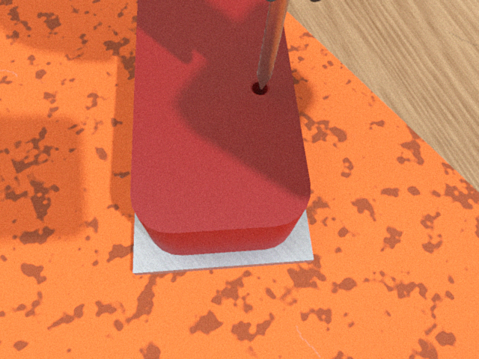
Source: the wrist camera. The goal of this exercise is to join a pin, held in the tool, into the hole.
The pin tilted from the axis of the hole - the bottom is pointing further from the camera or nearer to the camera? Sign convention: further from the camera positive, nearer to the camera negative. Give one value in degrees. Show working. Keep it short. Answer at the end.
Bottom at (261, 88)
20 mm back along its center line: (272, 34)
If it were straight, that would be at (269, 34)
The difference has a component of 0.4 px further from the camera
At about 3.35 px/mm, that's 0.4 / 3.35 = 0.1 mm
Its back end leans asin(0.1 / 20) = 0° that way
Answer: 0
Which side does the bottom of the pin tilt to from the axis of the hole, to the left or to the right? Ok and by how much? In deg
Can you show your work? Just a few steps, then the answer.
Bottom at (261, 88)
20 mm back along its center line: (272, 34)
If it were straight, that would be at (269, 34)
The difference has a component of 2.9 px to the right
At about 4.41 px/mm, that's 2.9 / 4.41 = 0.7 mm
Its back end leans asin(0.7 / 20) = 2° that way, so its bottom points to the left
Answer: Left, 2 deg
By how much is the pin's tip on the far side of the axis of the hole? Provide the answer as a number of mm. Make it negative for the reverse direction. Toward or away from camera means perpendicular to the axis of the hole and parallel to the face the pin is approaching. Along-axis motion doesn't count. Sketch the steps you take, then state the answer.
Bottom at (261, 88), hole at (260, 87)
Gap along the axis ≈ 2.7 mm
Pushed straight in, it lands at (260, 94)
Its miss has a component of 7.1 px nearer to the camera
Scale that way ≈ 2.9 px/mm
Offset = 7.1 / 2.9 = 2.4 mm
Answer: -2.4
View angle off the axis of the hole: 37 deg
